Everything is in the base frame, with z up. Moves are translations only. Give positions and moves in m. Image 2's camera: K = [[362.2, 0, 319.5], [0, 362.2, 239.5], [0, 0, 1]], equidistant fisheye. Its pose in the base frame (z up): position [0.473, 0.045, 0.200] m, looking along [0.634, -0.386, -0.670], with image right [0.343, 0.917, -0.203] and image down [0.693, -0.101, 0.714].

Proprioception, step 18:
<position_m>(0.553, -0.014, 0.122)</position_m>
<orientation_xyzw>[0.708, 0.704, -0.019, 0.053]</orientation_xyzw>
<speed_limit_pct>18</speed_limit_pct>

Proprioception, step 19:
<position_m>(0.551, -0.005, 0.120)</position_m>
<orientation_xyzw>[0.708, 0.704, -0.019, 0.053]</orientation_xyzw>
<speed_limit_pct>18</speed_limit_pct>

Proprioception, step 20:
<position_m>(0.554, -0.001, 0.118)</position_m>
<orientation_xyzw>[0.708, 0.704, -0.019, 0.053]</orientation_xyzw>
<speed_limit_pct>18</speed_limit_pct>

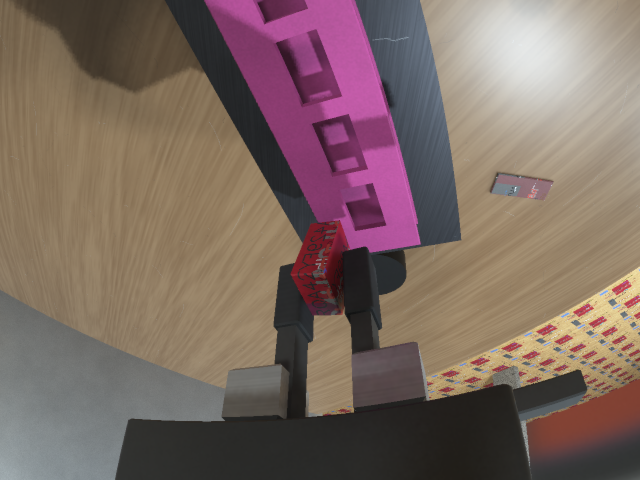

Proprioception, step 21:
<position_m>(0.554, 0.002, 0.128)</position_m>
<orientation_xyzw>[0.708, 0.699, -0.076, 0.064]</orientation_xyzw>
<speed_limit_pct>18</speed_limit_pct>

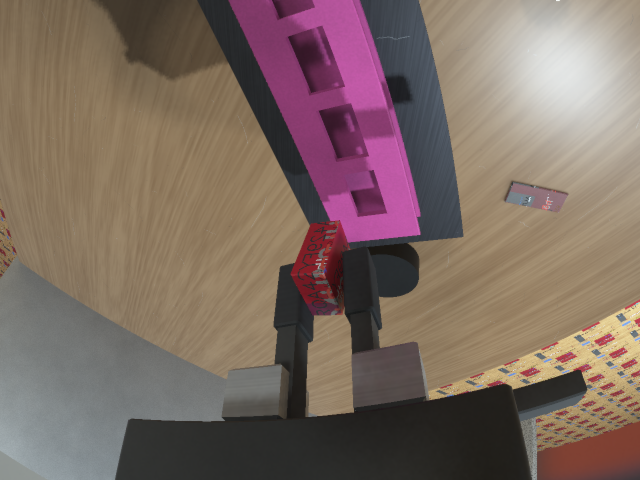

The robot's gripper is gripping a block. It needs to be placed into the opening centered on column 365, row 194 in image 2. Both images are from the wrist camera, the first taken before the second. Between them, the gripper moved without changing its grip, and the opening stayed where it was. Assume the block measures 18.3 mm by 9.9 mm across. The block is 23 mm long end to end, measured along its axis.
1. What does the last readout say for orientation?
[0.708, 0.699, -0.076, 0.064]

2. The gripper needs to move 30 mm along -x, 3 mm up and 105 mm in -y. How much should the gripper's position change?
(-0.030, -0.105, 0.003)

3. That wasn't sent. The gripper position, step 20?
(0.554, -0.001, 0.118)
